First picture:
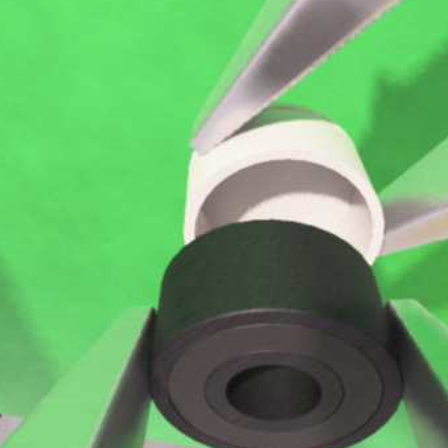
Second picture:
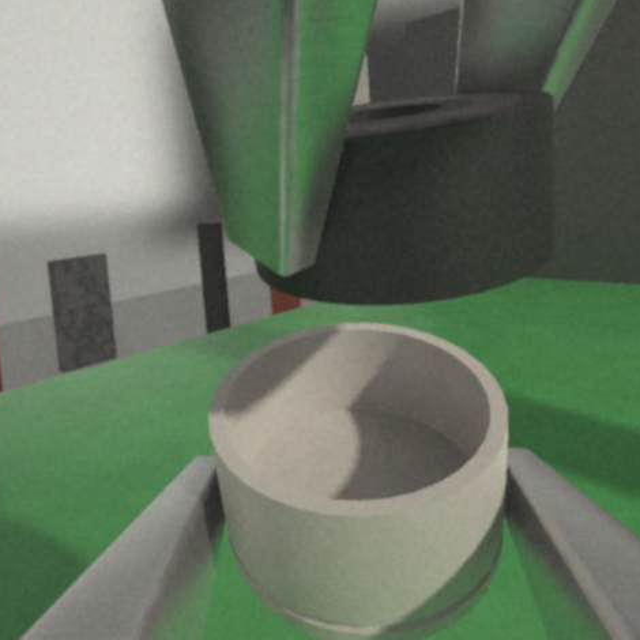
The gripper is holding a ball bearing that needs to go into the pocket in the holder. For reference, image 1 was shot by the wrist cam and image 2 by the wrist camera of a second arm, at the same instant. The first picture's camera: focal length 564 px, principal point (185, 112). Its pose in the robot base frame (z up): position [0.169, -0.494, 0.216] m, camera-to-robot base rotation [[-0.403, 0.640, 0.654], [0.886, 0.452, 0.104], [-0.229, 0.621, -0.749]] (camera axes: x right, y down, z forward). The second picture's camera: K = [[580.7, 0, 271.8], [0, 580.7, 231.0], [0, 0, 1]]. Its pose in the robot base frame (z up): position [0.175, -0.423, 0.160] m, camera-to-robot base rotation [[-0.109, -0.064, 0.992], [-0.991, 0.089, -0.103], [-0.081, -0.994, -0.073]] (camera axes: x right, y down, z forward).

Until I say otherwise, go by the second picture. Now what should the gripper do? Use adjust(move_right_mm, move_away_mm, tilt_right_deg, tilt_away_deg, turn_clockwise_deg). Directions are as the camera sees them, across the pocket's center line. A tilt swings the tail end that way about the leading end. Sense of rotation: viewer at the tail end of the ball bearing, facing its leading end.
adjust(-8.4, -0.3, 3, -5, 0)
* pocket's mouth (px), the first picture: (282, 235)
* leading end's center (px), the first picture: (266, 299)
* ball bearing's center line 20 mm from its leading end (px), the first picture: (273, 392)
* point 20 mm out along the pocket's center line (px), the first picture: (292, 293)
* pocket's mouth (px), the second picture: (352, 397)
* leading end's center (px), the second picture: (397, 246)
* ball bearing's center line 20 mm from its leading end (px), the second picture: (384, 114)
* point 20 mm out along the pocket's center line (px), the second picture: (345, 293)
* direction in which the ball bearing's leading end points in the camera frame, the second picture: [0.15, 0.95, 0.27]
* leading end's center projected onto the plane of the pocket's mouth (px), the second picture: (402, 396)
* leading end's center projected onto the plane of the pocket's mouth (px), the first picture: (257, 216)

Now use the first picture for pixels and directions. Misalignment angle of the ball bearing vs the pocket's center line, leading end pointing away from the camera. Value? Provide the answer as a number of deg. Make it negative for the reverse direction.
-5.4

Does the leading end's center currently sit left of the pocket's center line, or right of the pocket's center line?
left

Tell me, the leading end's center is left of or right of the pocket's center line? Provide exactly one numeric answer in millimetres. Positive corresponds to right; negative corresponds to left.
-5.4
